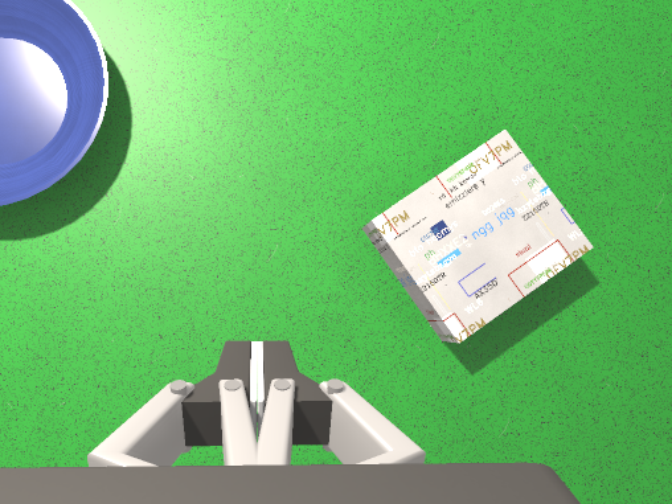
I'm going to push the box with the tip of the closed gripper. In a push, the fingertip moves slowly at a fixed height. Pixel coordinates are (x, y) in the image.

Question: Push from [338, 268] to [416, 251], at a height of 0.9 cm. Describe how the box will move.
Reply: It slides along with almost no turn.
